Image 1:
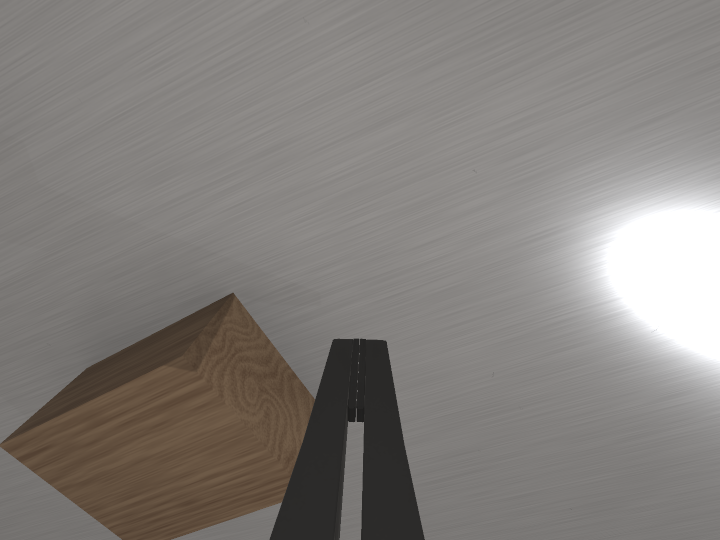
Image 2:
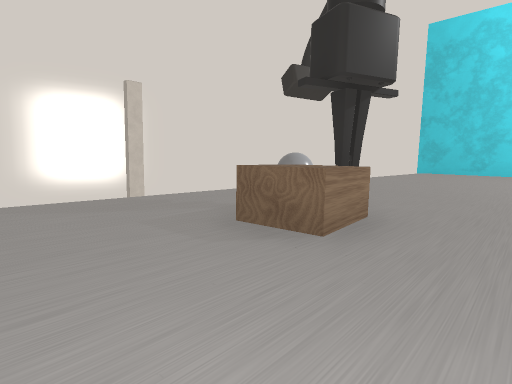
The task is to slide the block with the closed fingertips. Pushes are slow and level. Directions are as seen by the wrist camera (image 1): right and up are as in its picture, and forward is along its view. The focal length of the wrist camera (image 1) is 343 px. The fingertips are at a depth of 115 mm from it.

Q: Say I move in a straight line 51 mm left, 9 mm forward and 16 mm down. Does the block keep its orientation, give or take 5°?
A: No

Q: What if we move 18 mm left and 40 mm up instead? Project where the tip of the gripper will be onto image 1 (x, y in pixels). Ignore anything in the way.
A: (304, 226)
